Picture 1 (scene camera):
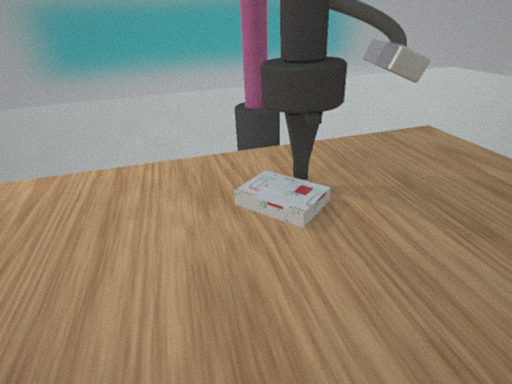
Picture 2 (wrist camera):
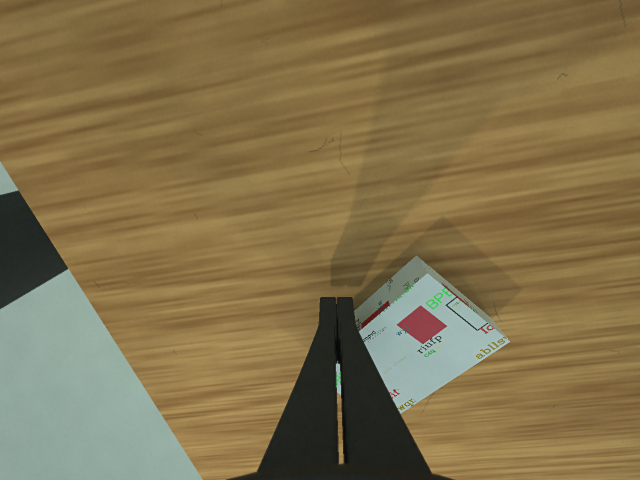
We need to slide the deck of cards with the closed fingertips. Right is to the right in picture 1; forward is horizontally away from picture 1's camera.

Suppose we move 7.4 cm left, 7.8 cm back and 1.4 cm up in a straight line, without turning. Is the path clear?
No.
